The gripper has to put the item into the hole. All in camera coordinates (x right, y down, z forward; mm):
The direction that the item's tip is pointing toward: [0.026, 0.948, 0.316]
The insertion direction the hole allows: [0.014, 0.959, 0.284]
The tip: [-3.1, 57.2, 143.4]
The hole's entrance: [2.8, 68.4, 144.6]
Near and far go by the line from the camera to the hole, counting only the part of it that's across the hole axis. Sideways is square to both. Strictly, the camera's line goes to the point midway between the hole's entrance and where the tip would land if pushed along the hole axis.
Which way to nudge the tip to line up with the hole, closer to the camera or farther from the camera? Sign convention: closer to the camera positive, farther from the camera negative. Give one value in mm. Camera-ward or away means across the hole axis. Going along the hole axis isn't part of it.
2.1

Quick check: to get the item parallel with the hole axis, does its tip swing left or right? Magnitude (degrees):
1 deg left

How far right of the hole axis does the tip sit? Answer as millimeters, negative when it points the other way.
-5.7

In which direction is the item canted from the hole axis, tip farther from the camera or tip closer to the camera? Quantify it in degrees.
2 deg farther
